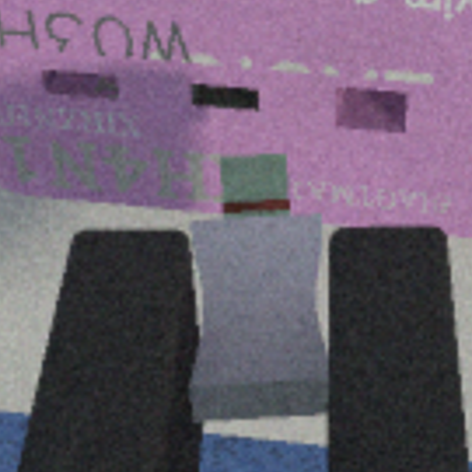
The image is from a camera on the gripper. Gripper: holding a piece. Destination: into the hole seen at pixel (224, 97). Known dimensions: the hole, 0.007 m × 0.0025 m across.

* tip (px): (254, 162)
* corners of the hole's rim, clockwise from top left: (191, 84), (256, 90), (258, 110), (192, 104)
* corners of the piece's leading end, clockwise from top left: (220, 156), (286, 152), (287, 168), (222, 171)
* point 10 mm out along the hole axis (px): (204, 156)
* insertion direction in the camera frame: [0.13, -0.70, 0.70]
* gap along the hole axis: 12 mm
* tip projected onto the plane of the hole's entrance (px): (276, 88)
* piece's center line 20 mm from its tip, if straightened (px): (211, 303)
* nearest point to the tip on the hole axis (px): (199, 170)
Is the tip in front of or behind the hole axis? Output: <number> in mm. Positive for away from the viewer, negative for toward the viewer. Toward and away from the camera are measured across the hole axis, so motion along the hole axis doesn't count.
-3
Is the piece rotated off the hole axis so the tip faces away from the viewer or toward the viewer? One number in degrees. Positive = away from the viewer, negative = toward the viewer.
5.5
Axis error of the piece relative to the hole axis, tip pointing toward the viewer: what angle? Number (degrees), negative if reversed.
-5.5
